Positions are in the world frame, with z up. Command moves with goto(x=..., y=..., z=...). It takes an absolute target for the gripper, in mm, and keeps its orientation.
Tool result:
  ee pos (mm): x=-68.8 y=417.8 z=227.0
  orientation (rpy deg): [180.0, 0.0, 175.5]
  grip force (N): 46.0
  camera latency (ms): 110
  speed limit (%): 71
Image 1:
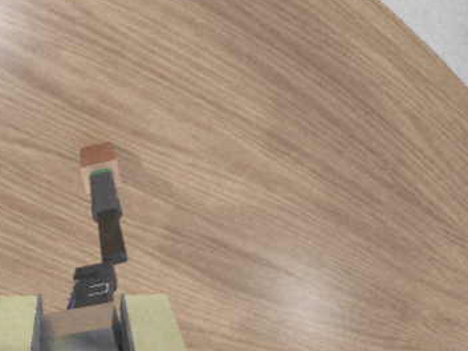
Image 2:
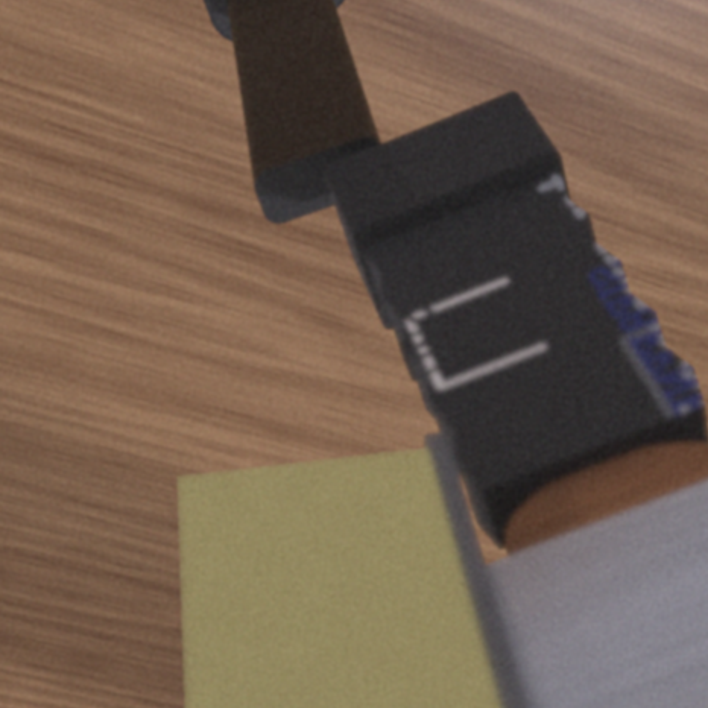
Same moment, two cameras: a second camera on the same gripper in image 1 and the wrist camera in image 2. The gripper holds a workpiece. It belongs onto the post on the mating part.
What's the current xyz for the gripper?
x=-68.8 y=417.8 z=227.0
